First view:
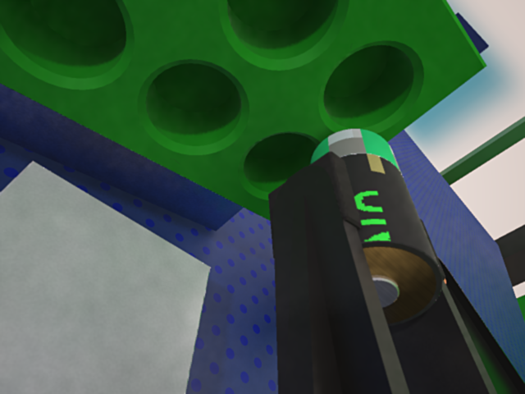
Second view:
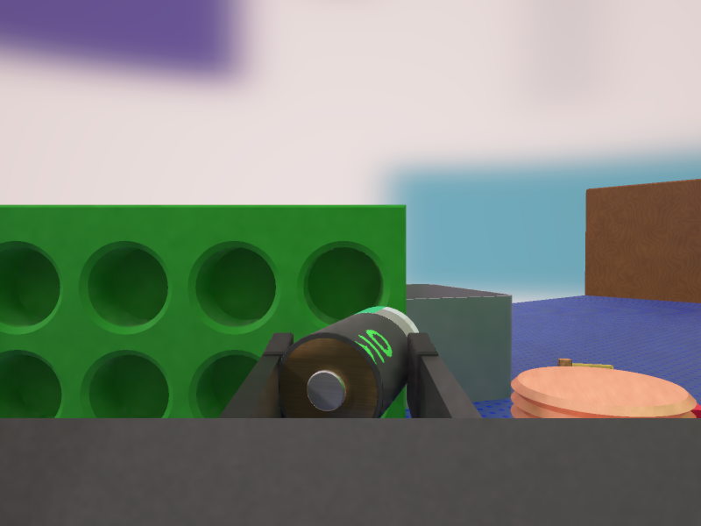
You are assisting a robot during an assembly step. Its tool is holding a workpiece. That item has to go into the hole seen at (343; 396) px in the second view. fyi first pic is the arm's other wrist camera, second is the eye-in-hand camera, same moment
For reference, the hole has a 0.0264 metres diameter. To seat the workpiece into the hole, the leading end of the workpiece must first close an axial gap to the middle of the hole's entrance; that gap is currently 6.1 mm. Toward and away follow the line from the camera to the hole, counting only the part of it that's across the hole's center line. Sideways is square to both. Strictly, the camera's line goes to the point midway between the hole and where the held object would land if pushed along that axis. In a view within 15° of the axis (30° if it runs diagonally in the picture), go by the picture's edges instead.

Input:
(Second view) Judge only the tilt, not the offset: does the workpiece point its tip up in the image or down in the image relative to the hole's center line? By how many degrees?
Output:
up, 1°
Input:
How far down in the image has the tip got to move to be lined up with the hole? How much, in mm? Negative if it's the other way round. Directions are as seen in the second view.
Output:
17.1
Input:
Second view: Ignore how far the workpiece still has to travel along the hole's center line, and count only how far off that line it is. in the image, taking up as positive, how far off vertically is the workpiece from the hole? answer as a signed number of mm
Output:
+17.1 mm
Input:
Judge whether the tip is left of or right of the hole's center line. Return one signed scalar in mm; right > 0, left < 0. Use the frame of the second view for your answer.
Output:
12.2
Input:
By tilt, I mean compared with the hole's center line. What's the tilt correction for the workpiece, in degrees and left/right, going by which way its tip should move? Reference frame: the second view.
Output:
18° left
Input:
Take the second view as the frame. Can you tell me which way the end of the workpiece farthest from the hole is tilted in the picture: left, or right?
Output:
Left
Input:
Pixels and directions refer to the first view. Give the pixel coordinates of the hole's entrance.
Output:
(283, 169)
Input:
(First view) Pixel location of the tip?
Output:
(351, 166)
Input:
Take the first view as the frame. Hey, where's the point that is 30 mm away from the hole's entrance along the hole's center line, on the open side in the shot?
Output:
(302, 241)
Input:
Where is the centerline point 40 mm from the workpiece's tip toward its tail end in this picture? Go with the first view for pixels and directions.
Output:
(368, 255)
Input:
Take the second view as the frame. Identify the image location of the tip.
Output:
(382, 347)
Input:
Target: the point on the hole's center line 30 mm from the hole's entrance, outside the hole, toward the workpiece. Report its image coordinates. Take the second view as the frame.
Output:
(342, 426)
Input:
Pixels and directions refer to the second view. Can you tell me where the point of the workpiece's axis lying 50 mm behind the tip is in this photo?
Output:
(327, 389)
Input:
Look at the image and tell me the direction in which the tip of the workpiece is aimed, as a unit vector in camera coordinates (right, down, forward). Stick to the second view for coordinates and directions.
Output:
[0.30, -0.04, 0.95]
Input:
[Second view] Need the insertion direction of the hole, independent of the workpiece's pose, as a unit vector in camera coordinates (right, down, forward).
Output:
[0.00, -0.03, 1.00]
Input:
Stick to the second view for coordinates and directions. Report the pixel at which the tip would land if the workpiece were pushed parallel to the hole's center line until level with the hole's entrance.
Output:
(380, 343)
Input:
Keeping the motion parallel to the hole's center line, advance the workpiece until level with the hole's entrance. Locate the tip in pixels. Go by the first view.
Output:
(345, 154)
